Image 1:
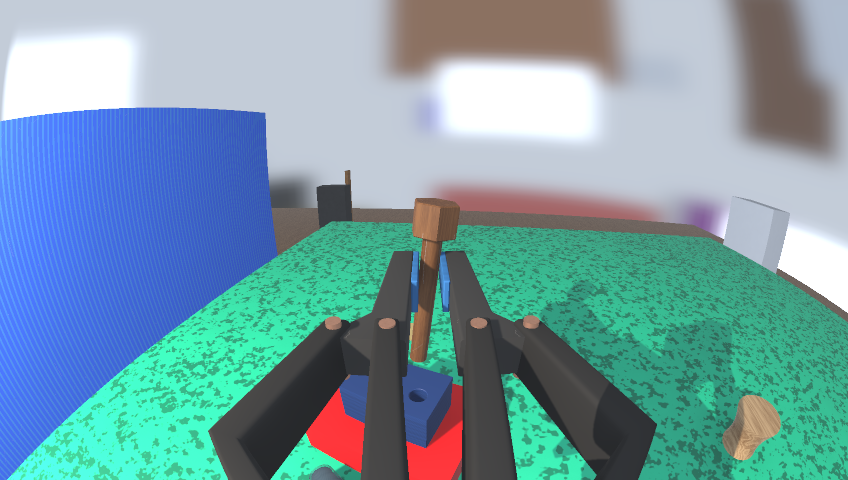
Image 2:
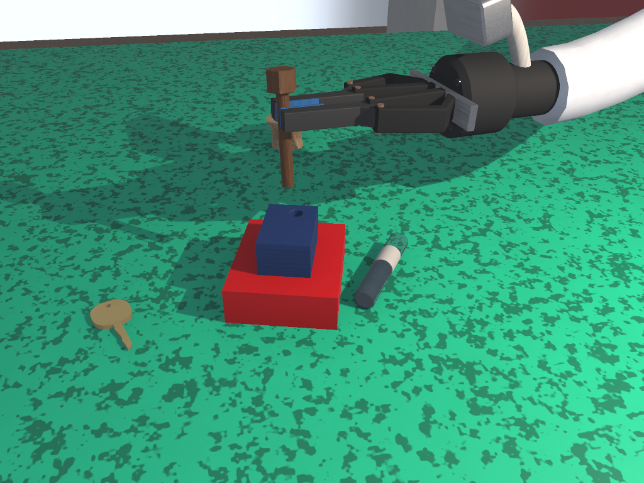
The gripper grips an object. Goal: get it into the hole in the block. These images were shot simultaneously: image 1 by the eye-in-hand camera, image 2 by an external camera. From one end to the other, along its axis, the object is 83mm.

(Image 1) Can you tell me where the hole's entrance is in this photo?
[418, 395]

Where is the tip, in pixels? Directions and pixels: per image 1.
[418, 357]

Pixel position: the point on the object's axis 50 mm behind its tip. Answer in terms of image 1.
[428, 272]

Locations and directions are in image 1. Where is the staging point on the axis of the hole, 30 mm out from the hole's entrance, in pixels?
[417, 355]

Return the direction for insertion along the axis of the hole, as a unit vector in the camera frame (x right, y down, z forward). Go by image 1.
[0.00, 0.95, 0.30]

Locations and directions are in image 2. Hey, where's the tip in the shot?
[288, 185]

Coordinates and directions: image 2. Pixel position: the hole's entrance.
[296, 213]

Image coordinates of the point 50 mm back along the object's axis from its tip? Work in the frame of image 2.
[283, 117]

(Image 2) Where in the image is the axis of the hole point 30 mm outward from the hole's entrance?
[295, 177]

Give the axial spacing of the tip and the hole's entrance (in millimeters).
24.2 mm

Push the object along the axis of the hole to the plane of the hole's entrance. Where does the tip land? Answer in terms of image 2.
[288, 214]

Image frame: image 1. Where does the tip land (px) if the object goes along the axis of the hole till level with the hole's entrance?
[418, 388]

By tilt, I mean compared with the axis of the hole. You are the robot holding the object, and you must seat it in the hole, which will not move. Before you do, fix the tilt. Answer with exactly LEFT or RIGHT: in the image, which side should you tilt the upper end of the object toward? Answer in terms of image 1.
LEFT

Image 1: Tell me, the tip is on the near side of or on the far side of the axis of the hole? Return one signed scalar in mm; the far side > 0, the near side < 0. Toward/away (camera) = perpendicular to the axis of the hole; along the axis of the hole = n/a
5.7

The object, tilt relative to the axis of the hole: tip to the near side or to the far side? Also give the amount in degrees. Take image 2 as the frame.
near side, 5.7°

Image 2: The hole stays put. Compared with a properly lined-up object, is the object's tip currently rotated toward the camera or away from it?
The tip is rotated 5.7° toward the camera.
